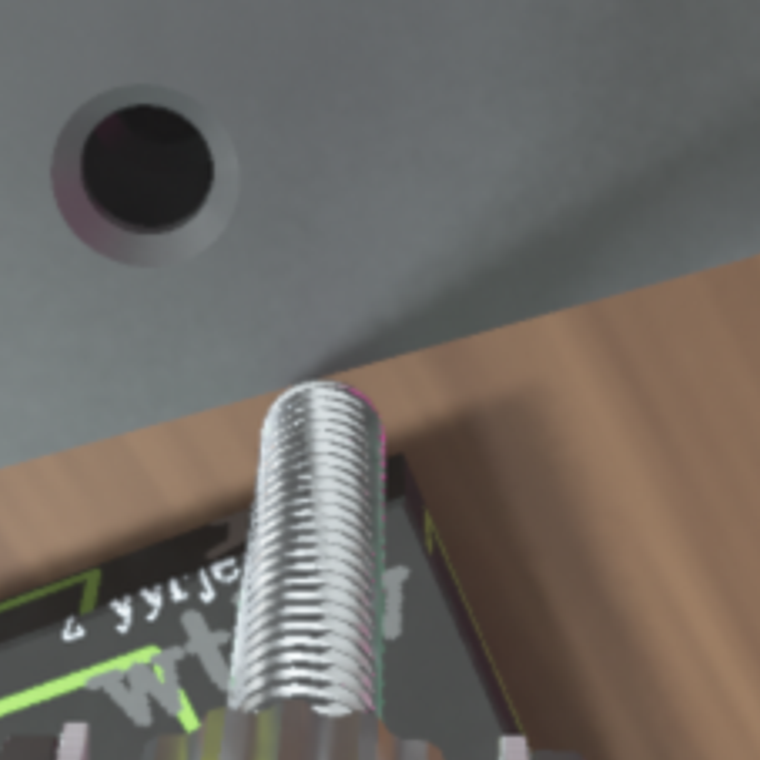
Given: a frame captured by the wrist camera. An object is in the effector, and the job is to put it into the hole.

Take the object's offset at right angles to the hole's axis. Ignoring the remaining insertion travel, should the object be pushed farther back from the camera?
No.
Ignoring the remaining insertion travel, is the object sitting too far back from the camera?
Yes.
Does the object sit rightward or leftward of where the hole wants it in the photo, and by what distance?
Rightward, 16 mm
